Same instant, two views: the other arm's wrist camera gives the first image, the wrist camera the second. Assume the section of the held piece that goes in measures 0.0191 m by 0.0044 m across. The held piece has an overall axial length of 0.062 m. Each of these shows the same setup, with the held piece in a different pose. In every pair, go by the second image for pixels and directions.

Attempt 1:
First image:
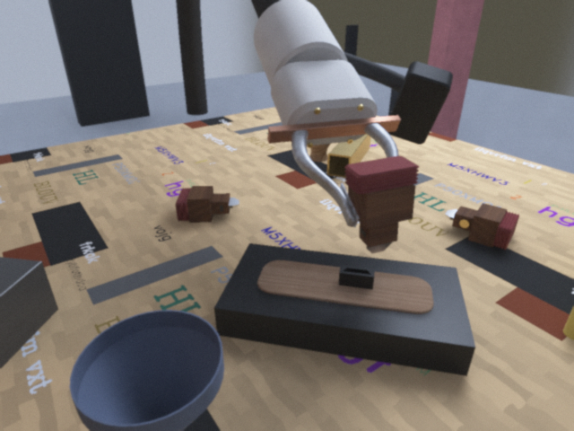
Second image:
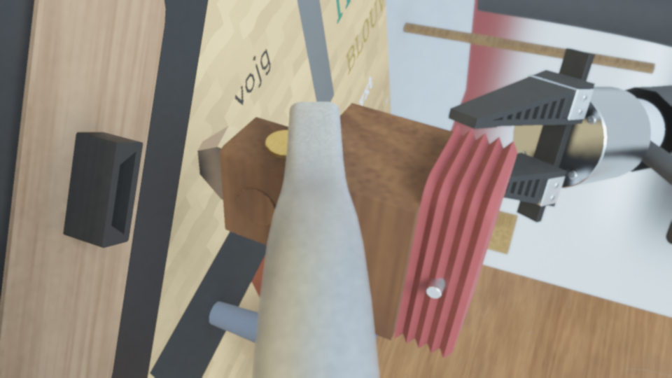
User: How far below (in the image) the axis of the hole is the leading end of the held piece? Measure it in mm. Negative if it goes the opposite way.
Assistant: -11.9
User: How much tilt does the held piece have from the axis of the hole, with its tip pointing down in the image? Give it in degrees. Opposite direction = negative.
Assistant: -4
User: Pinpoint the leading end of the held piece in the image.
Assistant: (201, 160)
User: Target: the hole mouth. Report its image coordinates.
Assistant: (123, 194)
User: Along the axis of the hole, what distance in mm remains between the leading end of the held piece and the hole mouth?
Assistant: 18.2 mm

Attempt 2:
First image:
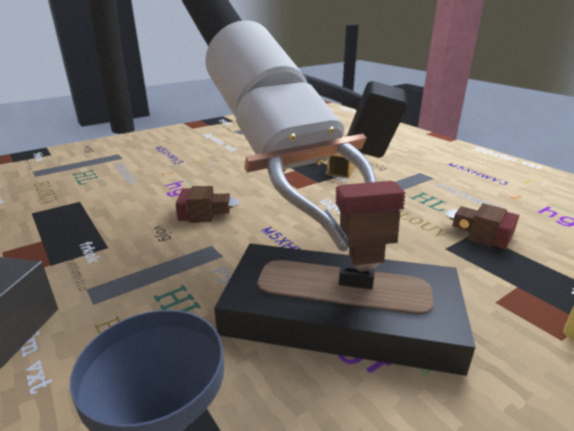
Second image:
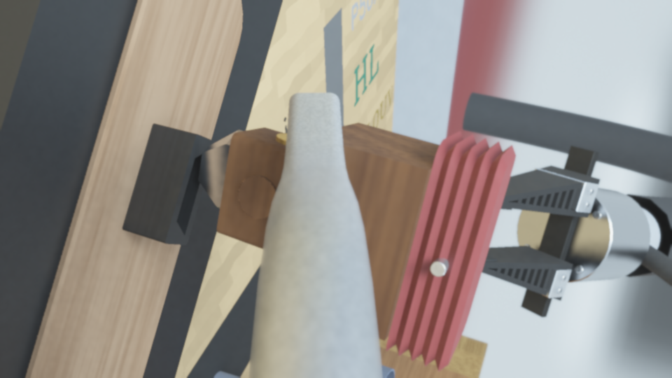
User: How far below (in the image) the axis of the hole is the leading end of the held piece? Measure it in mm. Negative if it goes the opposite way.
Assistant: -5.9
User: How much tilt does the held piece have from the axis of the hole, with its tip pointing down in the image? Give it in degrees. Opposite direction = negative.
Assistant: -3
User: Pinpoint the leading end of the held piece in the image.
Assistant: (202, 166)
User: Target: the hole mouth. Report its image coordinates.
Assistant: (191, 191)
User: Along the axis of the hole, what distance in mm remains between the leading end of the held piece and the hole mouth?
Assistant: 1.1 mm

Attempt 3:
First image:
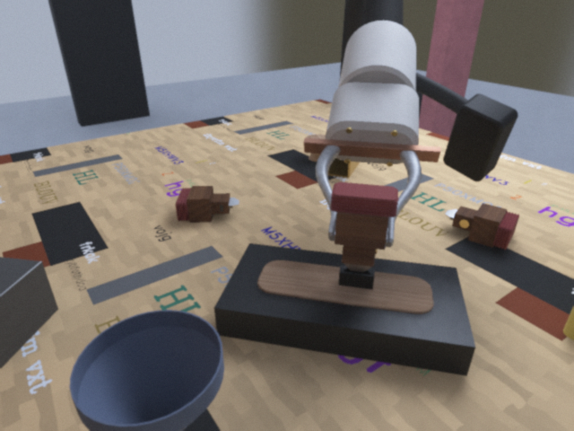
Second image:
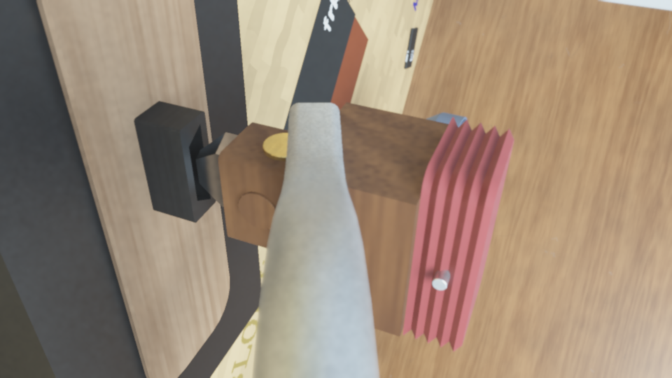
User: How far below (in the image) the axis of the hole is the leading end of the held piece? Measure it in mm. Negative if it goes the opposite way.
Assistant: 0.0
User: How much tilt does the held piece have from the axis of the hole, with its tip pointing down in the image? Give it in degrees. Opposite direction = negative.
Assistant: 0
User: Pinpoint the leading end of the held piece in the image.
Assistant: (200, 169)
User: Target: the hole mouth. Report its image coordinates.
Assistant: (199, 168)
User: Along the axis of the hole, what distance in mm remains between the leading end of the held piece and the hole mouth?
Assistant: 0.1 mm

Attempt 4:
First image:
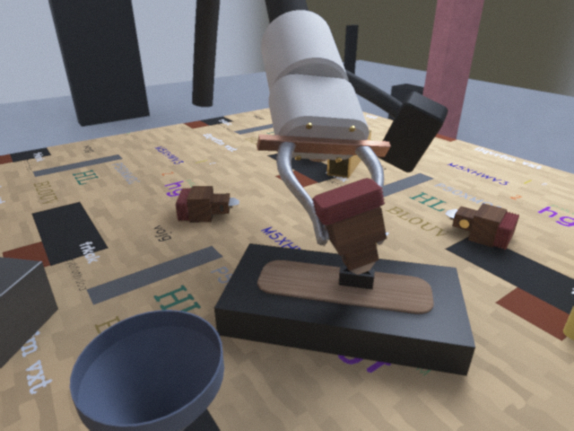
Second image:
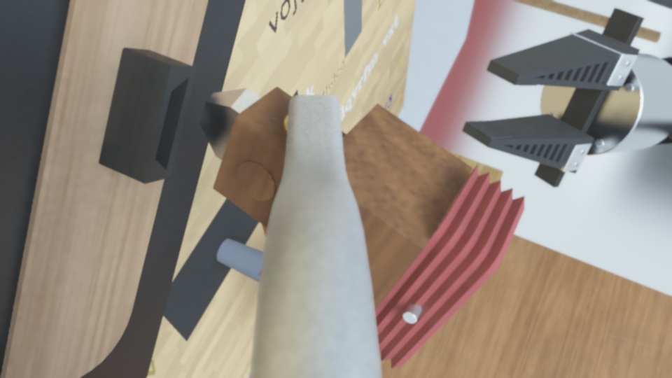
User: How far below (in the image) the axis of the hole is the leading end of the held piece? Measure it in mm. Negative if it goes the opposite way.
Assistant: -5.3
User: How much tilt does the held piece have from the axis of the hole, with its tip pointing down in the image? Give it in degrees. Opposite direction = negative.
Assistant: -13
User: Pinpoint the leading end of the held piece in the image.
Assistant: (205, 110)
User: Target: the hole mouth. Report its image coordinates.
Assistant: (170, 125)
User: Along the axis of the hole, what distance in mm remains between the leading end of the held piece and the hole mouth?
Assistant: 3.8 mm

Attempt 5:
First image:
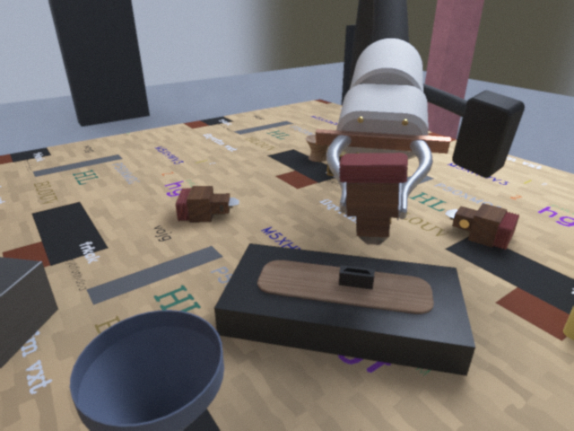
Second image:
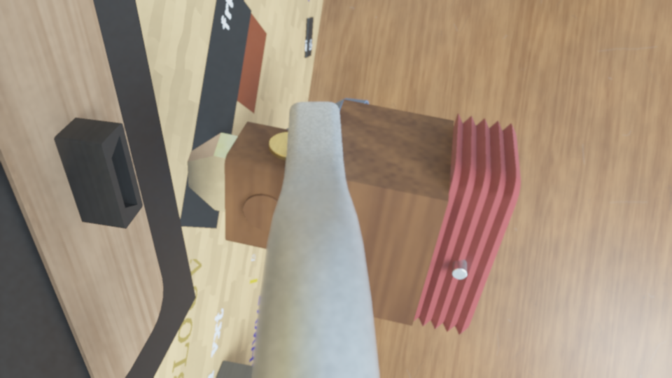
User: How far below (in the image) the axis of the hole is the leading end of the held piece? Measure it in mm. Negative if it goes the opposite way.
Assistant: -3.2
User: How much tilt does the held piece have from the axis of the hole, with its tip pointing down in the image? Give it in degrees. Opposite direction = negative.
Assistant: -4
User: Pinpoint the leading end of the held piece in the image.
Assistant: (189, 171)
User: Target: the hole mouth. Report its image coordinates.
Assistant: (123, 177)
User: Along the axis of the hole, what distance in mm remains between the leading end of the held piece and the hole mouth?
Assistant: 19.9 mm

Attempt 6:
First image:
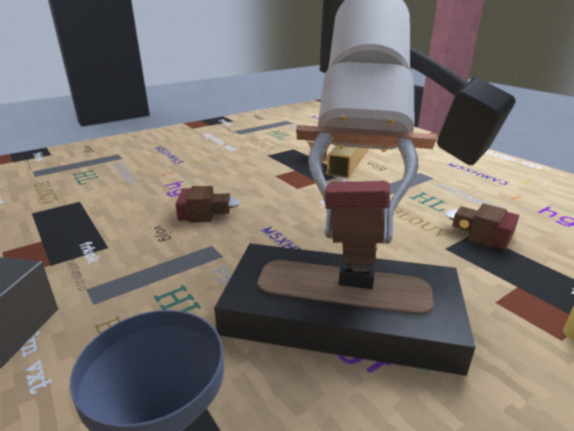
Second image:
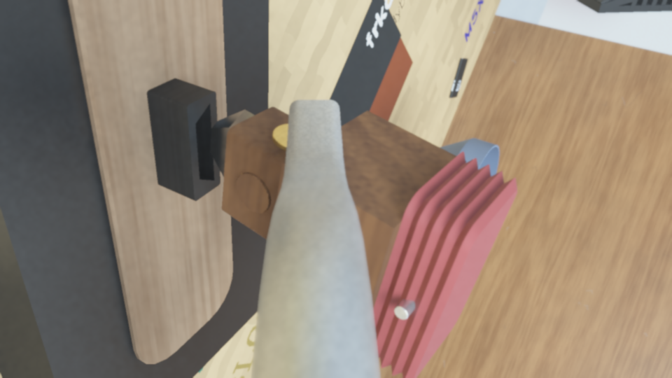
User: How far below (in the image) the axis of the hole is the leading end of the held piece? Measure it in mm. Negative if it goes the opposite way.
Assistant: -2.6
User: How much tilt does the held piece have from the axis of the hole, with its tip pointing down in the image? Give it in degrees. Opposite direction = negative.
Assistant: -9
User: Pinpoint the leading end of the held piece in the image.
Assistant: (214, 138)
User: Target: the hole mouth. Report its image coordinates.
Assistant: (205, 147)
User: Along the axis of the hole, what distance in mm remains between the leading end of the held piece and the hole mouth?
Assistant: 1.5 mm
